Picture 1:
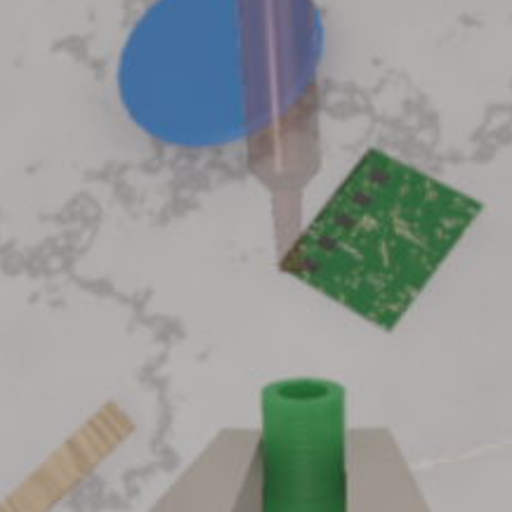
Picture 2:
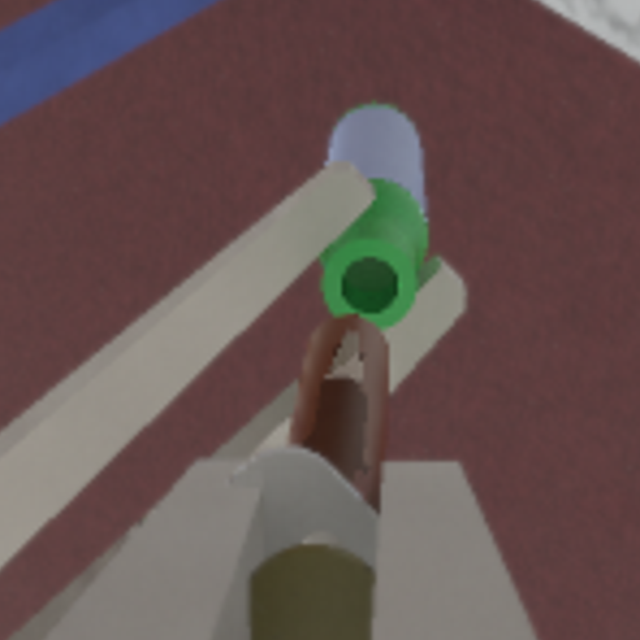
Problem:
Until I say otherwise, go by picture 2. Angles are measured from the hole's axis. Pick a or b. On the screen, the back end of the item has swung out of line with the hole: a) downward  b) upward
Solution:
b
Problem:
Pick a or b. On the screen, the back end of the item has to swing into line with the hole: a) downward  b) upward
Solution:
a
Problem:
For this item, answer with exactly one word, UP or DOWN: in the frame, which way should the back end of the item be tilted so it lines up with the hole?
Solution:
DOWN
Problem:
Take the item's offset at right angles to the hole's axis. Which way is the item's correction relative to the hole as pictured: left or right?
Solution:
Right
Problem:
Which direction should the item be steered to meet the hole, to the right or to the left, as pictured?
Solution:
It should be steered to the right.
